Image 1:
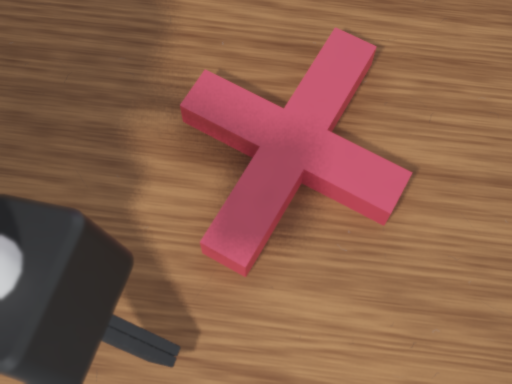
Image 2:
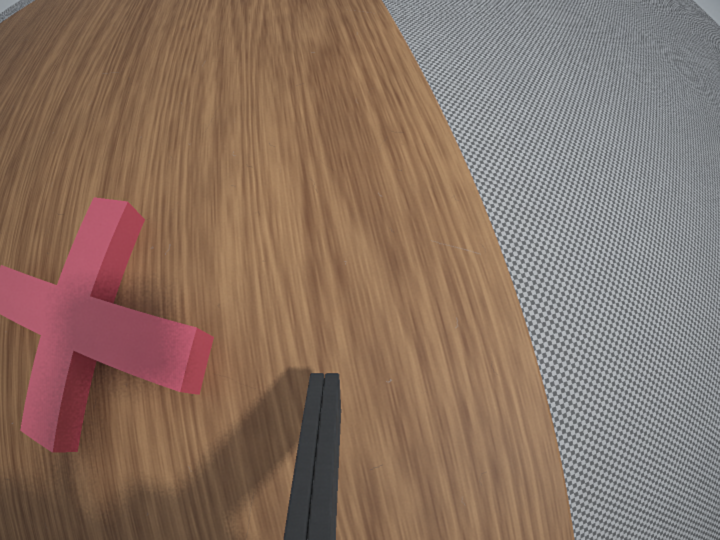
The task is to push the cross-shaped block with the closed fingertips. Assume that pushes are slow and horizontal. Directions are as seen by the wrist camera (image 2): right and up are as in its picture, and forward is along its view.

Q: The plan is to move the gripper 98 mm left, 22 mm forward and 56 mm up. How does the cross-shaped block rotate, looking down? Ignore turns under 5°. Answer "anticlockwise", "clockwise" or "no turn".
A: anticlockwise

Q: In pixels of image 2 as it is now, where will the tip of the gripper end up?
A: (103, 224)

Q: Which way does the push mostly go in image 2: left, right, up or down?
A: left

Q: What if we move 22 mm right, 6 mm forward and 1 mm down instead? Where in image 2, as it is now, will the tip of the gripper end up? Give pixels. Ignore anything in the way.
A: (396, 387)

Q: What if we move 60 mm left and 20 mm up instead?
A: (145, 319)
